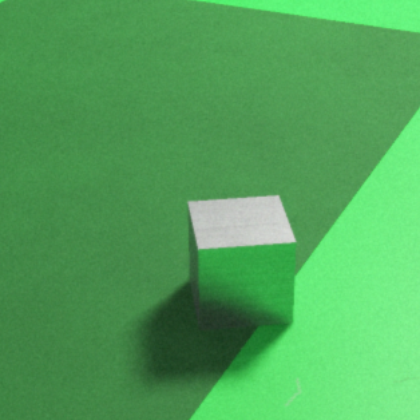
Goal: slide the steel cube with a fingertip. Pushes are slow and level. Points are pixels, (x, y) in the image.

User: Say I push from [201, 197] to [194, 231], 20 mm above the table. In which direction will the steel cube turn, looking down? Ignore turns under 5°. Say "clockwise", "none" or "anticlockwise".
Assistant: anticlockwise
